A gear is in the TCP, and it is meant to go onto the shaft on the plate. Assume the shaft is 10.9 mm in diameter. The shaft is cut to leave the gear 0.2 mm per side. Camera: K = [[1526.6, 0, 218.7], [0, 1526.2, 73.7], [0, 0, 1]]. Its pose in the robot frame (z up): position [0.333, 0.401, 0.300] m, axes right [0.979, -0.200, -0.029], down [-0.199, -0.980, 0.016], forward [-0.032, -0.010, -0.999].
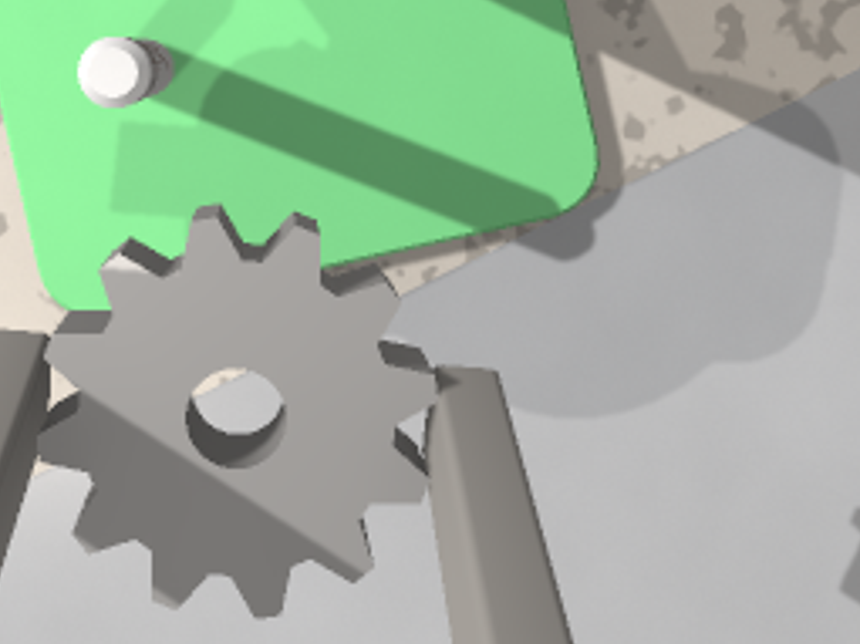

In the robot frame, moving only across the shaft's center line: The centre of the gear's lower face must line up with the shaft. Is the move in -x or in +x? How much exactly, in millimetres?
-x, 12 mm

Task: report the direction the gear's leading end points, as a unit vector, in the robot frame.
[0.00, 0.00, -1.00]

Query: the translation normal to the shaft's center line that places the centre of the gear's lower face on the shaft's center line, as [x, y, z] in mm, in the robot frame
[-11.7, 40.8, 0.0]

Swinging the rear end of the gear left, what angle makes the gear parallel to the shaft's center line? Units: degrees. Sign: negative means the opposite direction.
0

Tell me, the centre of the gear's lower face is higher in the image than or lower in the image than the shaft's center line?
Lower

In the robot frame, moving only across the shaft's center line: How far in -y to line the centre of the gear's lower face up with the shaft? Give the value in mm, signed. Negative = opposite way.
-41

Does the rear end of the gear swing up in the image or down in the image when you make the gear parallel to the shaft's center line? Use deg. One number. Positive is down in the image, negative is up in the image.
0

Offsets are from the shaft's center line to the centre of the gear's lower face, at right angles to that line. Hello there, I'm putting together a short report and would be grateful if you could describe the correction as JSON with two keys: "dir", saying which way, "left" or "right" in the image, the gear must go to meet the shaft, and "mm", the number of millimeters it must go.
{"dir": "left", "mm": 20}

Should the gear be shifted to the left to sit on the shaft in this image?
Yes
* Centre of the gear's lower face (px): (238, 388)
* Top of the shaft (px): (112, 72)
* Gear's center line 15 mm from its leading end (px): (236, 418)
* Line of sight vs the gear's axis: 13°
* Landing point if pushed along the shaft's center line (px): (243, 323)
